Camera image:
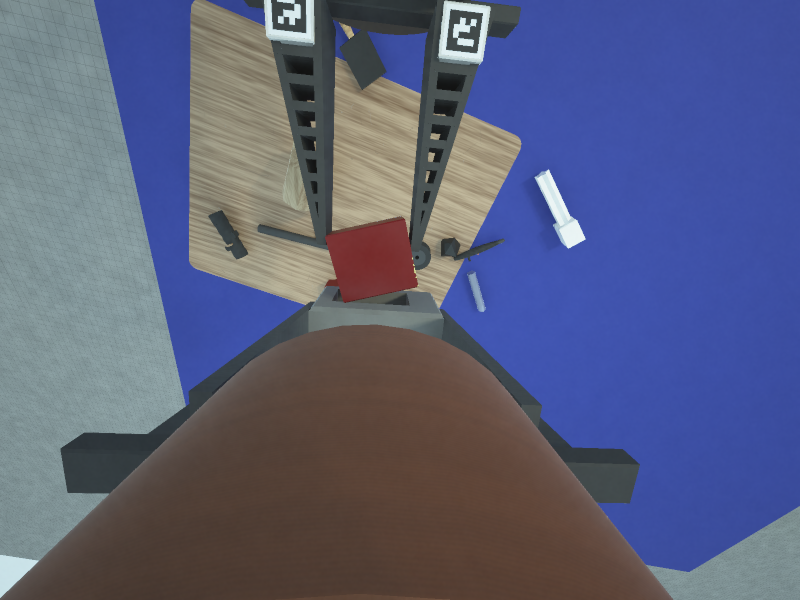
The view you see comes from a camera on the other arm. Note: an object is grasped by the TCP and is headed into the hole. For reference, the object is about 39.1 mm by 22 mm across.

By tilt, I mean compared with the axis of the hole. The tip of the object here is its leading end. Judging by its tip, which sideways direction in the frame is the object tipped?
Right
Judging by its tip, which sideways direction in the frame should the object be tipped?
Left
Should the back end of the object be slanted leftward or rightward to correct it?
It should be slanted rightward.
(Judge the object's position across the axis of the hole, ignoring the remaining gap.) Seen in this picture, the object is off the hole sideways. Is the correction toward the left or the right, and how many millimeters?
Toward the left, 4.8 mm
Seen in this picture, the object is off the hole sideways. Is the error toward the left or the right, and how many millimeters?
Toward the right, 4.8 mm
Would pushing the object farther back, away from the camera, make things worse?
No
